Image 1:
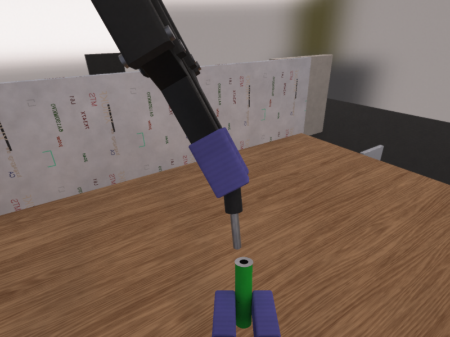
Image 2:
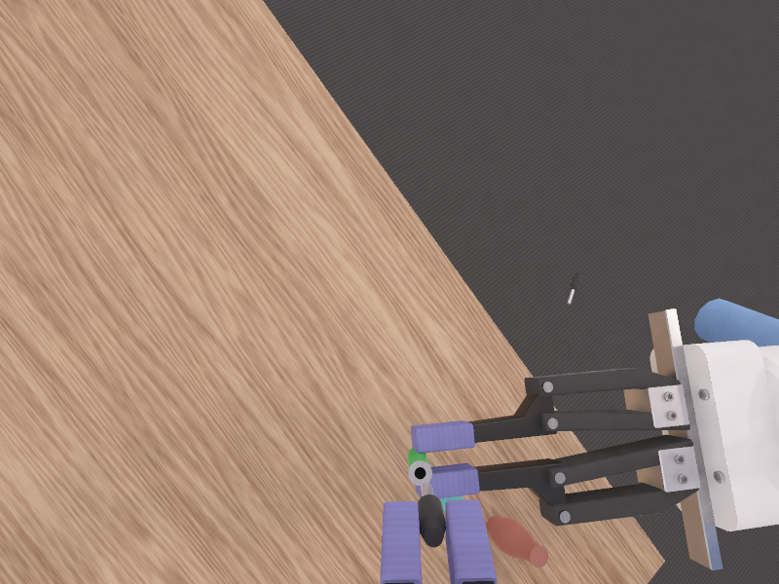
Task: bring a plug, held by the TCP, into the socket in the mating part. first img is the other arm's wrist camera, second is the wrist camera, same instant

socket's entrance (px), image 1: [243, 261]
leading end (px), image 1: [237, 248]
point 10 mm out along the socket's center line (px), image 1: [244, 242]
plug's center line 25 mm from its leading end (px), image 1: [232, 196]
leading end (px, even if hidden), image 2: [426, 487]
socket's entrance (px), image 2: [420, 473]
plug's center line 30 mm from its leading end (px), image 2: [431, 524]
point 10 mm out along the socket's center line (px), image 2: [421, 479]
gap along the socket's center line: 7.9 mm
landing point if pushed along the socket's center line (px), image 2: [425, 481]
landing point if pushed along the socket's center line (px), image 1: [237, 263]

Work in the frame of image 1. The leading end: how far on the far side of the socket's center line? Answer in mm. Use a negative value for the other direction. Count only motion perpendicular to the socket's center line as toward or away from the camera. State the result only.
-1.8

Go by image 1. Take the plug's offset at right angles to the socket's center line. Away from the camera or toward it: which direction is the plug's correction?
Away from the camera.

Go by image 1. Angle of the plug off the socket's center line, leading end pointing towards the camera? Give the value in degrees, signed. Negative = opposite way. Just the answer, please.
1

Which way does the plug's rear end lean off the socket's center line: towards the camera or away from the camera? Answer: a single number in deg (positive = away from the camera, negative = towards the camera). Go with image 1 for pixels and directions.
1

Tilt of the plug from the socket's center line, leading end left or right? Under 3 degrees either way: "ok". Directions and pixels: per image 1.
right

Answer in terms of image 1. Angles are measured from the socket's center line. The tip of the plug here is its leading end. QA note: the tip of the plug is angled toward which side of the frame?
Right

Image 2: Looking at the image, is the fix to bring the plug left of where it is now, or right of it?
The fix is to bring it left.

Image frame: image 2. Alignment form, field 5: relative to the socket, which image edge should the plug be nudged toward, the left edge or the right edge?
Left edge
